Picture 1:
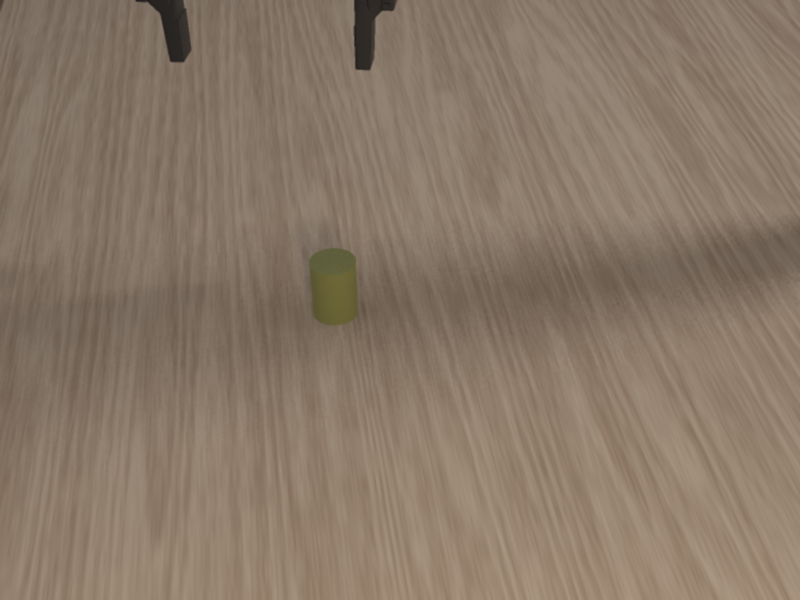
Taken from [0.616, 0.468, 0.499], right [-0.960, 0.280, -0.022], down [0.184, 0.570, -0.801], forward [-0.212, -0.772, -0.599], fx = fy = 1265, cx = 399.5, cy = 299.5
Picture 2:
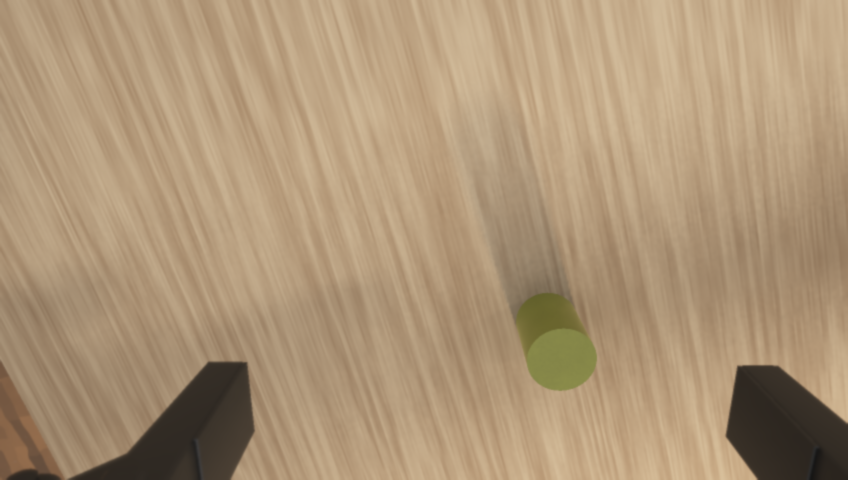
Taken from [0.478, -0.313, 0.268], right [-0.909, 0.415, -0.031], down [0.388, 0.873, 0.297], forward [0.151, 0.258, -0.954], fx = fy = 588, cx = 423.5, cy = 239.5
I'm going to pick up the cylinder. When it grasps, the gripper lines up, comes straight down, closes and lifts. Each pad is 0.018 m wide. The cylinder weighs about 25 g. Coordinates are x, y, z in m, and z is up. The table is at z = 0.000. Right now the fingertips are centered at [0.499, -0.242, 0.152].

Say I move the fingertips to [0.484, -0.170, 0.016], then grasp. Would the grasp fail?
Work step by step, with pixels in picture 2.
Open fingertips: [442, 348] and [670, 350]
Their height above the table: 0.016 m
Way in: clear.
The fingers overlap it by 0.024 m from their tips.
Width at the pads: 0.029 m
Once gripped, the pads press on it head-on.
Weight: about 25 g
Center of mass: [553, 339], 0.008 m horizontally from the middle of where it's gripped
The pads can hold that.
Answer: No

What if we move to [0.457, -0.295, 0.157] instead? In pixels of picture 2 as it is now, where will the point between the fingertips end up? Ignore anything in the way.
[590, 98]

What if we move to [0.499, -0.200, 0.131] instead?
[540, 477]

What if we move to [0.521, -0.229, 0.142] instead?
[424, 444]

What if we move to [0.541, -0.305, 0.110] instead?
[245, 182]
